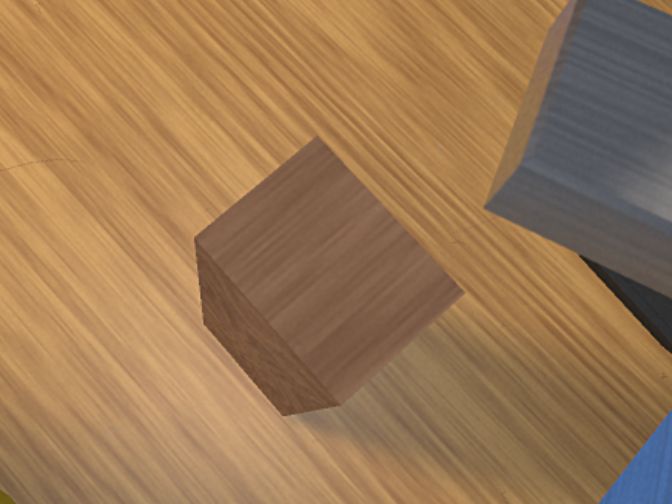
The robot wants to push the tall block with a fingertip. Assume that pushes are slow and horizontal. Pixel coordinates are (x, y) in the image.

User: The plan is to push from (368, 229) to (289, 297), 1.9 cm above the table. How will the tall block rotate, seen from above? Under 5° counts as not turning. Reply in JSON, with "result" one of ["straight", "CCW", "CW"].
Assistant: {"result": "CCW"}
